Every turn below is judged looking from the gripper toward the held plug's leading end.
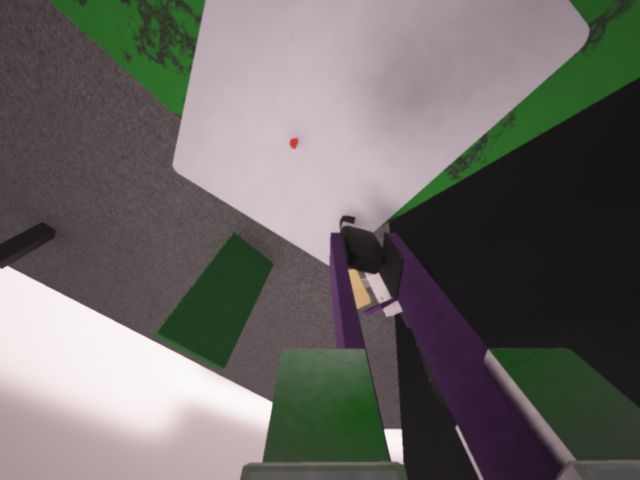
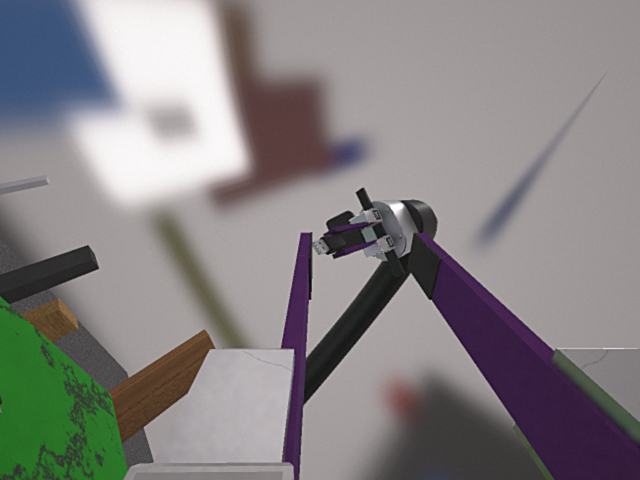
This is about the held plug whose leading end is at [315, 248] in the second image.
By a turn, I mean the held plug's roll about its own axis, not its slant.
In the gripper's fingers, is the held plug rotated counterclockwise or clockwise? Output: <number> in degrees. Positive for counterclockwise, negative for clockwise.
-16
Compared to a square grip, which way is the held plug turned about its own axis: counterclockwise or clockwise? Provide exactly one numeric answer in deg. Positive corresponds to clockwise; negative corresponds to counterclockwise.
16
